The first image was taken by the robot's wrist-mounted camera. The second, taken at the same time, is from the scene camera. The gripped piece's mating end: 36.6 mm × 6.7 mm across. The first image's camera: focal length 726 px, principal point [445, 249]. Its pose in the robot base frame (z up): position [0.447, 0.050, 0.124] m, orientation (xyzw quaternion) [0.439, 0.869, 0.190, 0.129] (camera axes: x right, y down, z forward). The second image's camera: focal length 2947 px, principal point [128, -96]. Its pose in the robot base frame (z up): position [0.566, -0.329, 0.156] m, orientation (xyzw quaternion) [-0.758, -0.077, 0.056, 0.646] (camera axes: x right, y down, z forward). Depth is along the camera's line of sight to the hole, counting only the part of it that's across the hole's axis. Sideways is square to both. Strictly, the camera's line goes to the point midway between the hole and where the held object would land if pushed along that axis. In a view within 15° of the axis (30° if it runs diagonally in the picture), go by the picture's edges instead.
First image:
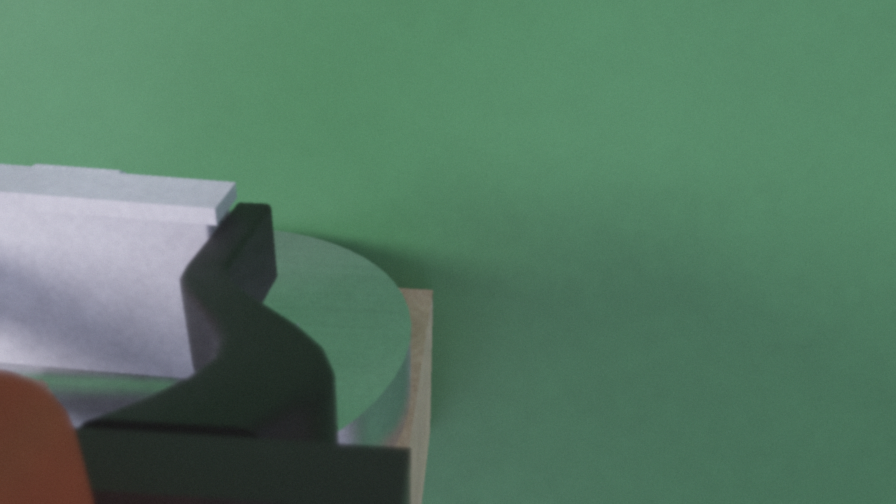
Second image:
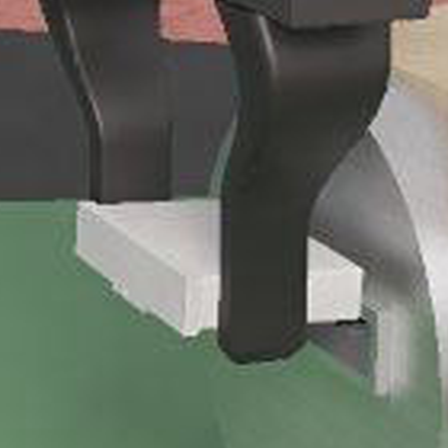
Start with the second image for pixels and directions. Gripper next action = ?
Tilt the gripped piece's back end 2.7 degrees down in the image, pivoting on its leading end. Move the gripped piece 7.1 mm down in the image and 5.0 mm away from the camera. Then guide it straight in.
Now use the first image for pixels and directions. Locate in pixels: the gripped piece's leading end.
[95, 354]
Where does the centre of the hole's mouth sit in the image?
[145, 333]
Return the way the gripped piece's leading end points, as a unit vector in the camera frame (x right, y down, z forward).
[-0.06, 0.88, 0.48]
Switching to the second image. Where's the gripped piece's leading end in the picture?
[301, 256]
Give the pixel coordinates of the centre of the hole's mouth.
[304, 310]
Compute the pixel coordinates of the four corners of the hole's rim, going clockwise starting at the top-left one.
[244, 247], [370, 323], [369, 379], [242, 298]
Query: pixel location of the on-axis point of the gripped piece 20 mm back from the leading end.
[159, 263]
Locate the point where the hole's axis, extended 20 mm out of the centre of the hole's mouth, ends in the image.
[165, 326]
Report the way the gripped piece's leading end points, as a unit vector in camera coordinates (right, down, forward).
[0.93, -0.01, 0.37]
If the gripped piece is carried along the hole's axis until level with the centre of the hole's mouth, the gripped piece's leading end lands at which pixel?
[314, 254]
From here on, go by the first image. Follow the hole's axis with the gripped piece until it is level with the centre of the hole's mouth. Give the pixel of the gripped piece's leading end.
[98, 367]
